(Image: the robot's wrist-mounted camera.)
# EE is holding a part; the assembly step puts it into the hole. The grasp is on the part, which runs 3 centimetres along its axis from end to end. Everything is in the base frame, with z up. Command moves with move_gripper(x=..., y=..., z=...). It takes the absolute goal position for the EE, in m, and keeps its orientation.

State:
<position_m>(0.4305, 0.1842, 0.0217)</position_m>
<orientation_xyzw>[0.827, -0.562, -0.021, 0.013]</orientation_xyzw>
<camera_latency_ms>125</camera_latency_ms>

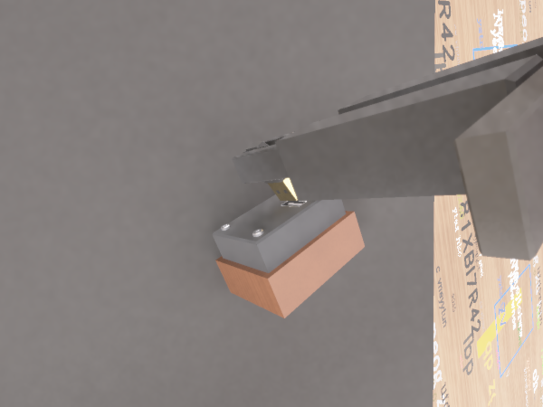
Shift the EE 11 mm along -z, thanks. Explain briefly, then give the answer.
Now at (0.4305, 0.1842, 0.0217)
Move by (0.0000, 0.0000, -0.0110)
x: 0.4305 + 0.0000 = 0.4305
y: 0.1842 + 0.0000 = 0.1842
z: 0.0217 - 0.0110 = 0.0107
Answer: move_gripper(x=0.4305, y=0.1842, z=0.0107)

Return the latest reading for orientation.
[0.827, -0.562, -0.021, 0.013]
